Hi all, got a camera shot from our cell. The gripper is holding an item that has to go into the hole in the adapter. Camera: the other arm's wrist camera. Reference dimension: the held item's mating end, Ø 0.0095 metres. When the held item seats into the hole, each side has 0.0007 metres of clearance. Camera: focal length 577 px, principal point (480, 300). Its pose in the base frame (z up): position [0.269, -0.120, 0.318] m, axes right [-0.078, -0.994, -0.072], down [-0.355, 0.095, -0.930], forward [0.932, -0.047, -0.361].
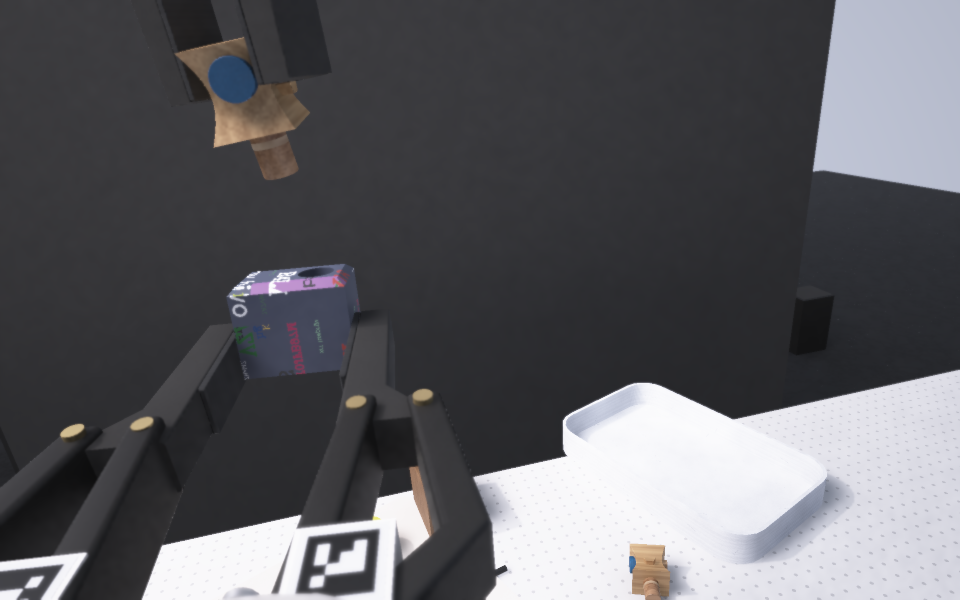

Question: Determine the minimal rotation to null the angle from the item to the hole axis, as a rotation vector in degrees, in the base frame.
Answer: [8, 10, 0]
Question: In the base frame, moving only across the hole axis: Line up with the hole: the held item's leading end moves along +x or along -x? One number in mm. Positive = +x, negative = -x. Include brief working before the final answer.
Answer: Move right ≈ 4.7 mm, along [0.24, -0.97, -0.01]
Move farther from the camera ≈ 6.4 mm, along [0.97, 0.24, -0.05]
x: 4.7 × 0.24 + 6.4 × 0.97 = 7.3 mm
So: +7.3
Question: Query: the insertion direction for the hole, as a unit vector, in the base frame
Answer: [-0.05, 0.00, -1.00]
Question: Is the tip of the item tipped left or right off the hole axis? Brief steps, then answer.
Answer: Tip at (281, 174)
30 mm back along its center line: (239, 59)
If it were straight, that would be at (260, 56)
The difference has a component of 21.5 px left
At about 4.14 px/mm, that's 21.5 / 4.14 = 5.2 mm
Its rear end leans asin(5.2 / 30) = 10° that way, so its tip points right
So: Right
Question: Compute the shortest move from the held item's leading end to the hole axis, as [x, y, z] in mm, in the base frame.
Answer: [7.3, -3.0, -0.4]
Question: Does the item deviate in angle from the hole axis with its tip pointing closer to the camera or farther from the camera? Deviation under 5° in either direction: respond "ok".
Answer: Farther
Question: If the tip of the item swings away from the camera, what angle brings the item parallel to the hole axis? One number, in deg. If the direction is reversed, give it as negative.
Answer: -8
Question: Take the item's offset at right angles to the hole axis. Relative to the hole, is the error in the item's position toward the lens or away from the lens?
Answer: Toward the lens
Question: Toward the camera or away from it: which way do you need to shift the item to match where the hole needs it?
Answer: Away
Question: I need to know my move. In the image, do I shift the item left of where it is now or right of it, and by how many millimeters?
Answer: Right of it, 4.7 mm
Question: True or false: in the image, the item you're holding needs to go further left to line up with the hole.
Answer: False
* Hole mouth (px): (316, 272)
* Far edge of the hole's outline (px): (315, 268)
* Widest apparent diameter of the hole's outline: 37 px
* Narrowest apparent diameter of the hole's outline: 8 px
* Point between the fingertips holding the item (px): (248, 90)
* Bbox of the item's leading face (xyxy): [265, 168, 298, 180]
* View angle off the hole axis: 76°
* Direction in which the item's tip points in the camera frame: [0.19, 0.86, 0.48]
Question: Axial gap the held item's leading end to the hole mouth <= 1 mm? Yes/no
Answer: No
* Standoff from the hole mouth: 30.3 mm
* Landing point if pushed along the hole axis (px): (300, 279)
